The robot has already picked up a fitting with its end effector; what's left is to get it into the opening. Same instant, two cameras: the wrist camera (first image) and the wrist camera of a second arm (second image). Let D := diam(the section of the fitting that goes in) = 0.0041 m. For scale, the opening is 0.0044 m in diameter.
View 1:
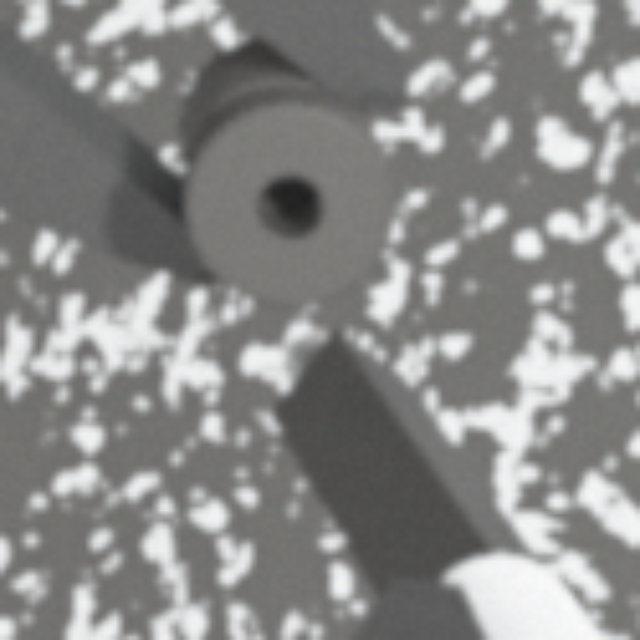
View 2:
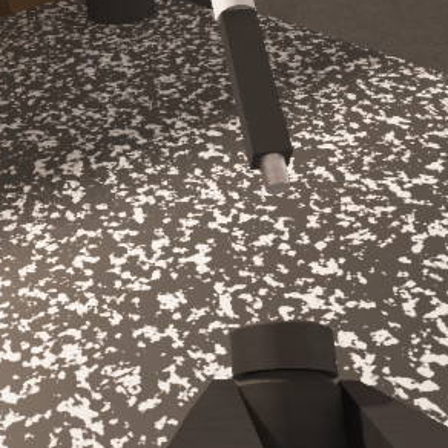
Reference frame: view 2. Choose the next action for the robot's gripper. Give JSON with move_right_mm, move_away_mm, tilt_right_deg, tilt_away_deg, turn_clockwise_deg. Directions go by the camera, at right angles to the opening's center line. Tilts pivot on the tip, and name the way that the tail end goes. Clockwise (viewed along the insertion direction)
{"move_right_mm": -1.8, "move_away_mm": -2.3, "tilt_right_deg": 7, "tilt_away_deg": -7, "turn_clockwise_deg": 0}

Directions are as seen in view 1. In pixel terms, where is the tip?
[315, 362]

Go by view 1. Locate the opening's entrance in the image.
[290, 208]

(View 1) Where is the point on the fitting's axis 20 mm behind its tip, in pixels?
[403, 495]

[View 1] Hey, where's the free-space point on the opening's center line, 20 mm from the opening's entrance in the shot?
[308, 301]

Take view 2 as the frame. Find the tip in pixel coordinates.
[278, 188]

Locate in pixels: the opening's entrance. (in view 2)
[280, 331]

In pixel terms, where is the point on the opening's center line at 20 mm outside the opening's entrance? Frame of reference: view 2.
[267, 199]

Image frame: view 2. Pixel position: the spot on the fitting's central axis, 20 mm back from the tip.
[253, 88]

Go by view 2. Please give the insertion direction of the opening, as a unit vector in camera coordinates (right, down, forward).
[-0.01, 0.89, -0.45]

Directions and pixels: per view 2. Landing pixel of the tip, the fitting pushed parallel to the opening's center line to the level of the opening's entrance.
[293, 333]

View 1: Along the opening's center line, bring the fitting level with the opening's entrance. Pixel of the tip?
[294, 249]

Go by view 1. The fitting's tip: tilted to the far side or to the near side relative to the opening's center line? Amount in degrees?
near side, 2 degrees

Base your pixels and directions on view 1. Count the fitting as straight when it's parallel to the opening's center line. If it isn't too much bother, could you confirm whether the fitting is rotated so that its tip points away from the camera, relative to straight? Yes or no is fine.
No
